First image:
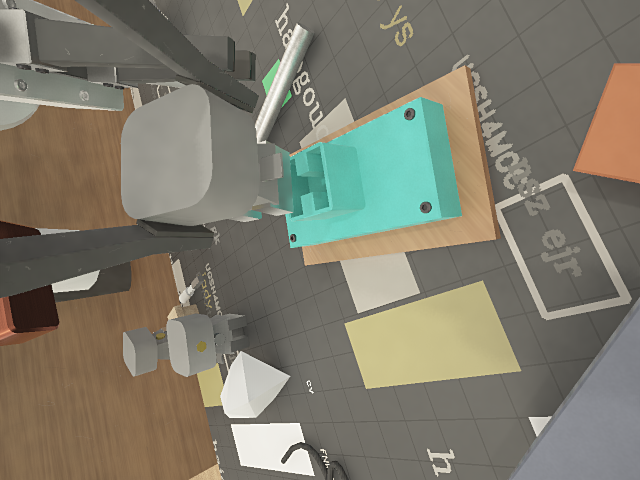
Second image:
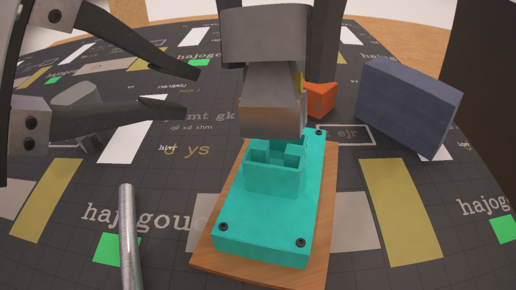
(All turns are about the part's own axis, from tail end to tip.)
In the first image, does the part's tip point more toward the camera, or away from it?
away
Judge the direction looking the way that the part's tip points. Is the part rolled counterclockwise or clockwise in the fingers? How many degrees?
counterclockwise, 31°
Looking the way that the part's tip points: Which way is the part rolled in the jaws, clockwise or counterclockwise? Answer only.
counterclockwise
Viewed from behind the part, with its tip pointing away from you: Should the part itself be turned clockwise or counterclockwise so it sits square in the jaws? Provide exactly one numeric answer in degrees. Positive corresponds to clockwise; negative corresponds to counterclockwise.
+31
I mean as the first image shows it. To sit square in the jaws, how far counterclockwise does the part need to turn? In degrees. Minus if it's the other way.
-31
